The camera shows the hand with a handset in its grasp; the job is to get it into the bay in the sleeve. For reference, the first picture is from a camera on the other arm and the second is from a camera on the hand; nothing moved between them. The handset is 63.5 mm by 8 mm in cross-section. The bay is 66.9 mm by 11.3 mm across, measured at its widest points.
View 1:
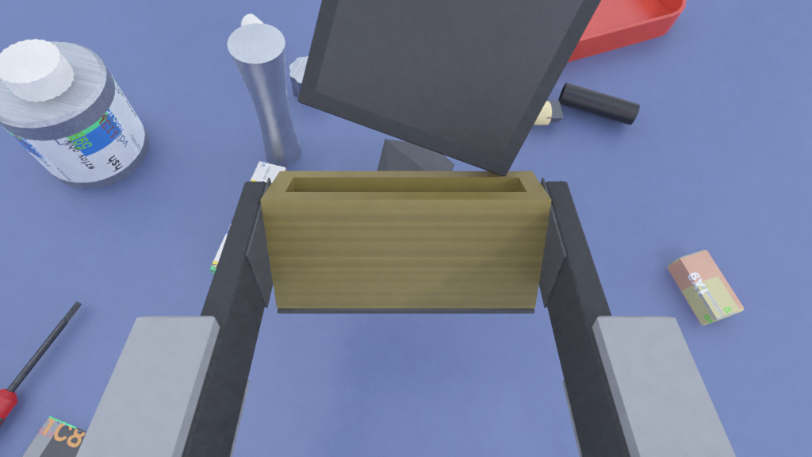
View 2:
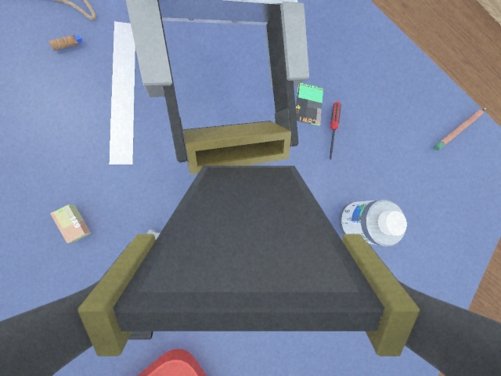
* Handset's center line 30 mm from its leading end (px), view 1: [444, 35]
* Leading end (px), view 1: [405, 136]
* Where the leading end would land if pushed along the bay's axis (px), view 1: [405, 172]
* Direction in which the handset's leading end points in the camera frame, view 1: [-0.34, 0.77, 0.53]
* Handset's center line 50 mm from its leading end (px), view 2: [248, 203]
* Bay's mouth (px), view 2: [242, 152]
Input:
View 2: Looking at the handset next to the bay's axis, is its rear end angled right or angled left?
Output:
Left
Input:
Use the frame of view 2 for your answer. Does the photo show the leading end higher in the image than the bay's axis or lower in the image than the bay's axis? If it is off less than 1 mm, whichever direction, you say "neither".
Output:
Lower
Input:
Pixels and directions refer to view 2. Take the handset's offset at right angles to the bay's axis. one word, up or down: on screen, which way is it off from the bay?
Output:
down
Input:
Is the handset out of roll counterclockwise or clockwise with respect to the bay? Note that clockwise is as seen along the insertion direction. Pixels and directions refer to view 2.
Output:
Clockwise
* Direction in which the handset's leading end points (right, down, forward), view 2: [0.00, -0.39, 0.92]
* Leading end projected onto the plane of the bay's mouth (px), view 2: [243, 164]
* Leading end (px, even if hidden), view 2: [248, 170]
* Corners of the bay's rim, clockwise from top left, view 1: [293, 177], [518, 177], [527, 191], [284, 191]
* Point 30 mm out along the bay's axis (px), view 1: [406, 76]
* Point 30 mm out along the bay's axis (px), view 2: [258, 169]
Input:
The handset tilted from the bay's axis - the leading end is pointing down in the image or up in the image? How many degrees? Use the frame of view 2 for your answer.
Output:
Down, 6.9°
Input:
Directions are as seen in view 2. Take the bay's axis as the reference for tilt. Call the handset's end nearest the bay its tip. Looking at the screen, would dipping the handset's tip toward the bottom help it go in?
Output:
No
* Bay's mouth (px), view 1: [406, 184]
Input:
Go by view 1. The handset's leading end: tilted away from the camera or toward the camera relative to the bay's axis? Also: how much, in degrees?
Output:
Away, 7.5°
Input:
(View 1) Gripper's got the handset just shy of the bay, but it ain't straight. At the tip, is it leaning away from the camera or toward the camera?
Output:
Away
